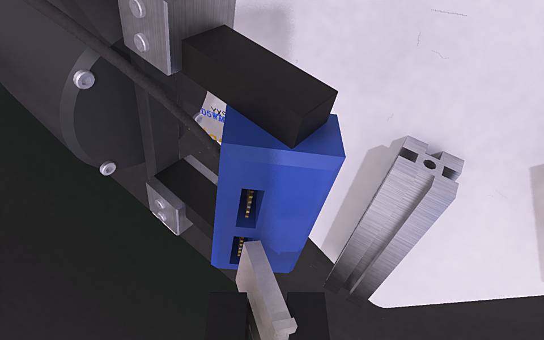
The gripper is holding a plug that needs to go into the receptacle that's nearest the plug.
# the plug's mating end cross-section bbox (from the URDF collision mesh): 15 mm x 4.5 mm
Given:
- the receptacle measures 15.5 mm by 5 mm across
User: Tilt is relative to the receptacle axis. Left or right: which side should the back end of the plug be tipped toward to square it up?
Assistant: Left
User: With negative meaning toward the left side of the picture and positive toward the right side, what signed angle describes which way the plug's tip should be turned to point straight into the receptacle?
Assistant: +17.1°
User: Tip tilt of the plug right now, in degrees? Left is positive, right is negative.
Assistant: +17.1°
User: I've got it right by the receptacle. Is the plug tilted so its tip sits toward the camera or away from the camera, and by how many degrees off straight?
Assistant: Tip away from the camera, 12.8°
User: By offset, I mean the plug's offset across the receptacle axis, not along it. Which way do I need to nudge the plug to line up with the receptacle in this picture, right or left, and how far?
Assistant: Left, 2.0 mm
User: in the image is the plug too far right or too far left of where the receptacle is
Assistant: too far right
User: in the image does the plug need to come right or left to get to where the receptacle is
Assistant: left
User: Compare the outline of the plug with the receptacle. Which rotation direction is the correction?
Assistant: Counterclockwise
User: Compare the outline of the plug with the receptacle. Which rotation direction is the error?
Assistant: Clockwise
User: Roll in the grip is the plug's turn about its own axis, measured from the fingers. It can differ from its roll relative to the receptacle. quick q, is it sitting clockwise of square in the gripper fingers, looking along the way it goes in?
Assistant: yes
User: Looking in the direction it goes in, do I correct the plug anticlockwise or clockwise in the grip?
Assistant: anticlockwise
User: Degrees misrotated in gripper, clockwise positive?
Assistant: +11.7°
